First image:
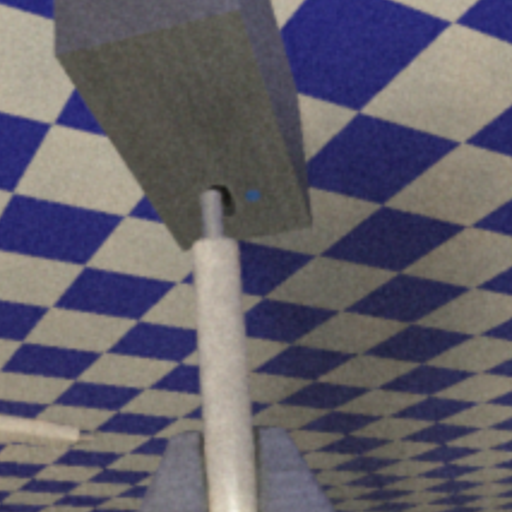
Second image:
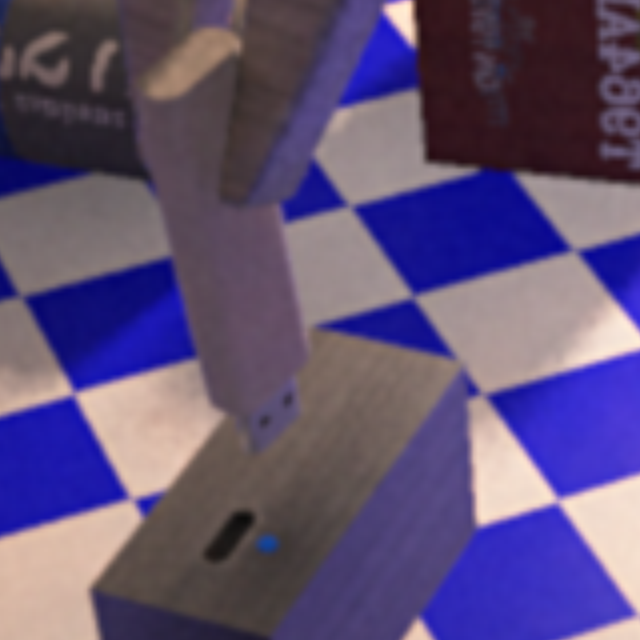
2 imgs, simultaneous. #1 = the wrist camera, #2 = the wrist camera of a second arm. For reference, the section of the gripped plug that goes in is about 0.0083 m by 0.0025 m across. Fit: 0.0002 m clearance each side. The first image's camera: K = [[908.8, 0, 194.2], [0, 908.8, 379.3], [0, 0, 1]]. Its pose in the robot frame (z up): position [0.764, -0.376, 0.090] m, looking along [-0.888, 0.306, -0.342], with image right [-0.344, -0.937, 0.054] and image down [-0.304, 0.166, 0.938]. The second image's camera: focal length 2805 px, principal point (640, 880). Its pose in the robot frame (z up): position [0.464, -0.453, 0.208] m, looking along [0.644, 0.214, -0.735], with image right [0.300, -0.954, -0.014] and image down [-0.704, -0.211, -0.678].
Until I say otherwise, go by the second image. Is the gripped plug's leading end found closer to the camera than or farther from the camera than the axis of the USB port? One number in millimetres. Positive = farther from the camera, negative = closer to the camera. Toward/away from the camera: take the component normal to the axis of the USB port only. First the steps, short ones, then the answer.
The second image: leading end at (272, 430), USB port at (229, 536)
The first image: leading end at (211, 203), USB port at (223, 200)
Let g be the gap along the axis, d the offset away from the second image's camera, and s the offset to the right in the second image
s ≈ 5.8 mm
In the second image it looks 10.0 mm out along the axis: 0.77 g + 0.64 d - 0.01 s = 10.0
In the first image it looks 0.3 mm out along the axis: 0.86 g - 0.37 d - 0.36 s = 0.3
Solving: g = 6.3 mm, d = 8.2 mm
So: 8.2
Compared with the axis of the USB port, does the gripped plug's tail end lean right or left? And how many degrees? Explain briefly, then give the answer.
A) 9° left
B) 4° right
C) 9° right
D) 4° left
Leading end at (272, 430)
30 mm back along its center line: (217, 193)
If it were straight, that would be at (237, 176)
The difference has a component of 21.9 px left
At about 10.76 px/mm, that's 21.9 / 10.76 = 2.0 mm
Its tail end leans asin(2.0 / 30) = 4° that way, so its leading end points right
So: D
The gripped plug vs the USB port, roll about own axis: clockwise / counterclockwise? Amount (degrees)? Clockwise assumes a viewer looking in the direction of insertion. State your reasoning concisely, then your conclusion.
Across its leading end, its midline runs from (247, 454) to (297, 406)
Matched to the USB port, that would run from (254, 457) to (289, 404)
So it's rolled about 13° clockwise
So: Clockwise, 13°
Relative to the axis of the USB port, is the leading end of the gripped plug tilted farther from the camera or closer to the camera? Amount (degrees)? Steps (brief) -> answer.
If it were straight, the gripped plug would be seen about 52° from end-on
It's seen about 48° from end-on
Its tail end leans 52 - 48 = 4° closer to the camera, so its leading end points farther from the camera
So: Farther, 4°
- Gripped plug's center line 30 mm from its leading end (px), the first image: (228, 438)
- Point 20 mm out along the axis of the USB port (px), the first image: (232, 333)
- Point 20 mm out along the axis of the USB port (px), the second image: (204, 376)
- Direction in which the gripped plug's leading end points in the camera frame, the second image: [0.07, 0.61, 0.79]
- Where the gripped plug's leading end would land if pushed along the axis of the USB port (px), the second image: (279, 479)
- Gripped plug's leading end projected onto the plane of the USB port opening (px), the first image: (208, 161)
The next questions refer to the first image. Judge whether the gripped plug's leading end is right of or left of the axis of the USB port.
Left
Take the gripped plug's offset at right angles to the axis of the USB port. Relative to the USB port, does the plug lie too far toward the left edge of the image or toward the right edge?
It lies too far toward the left edge.
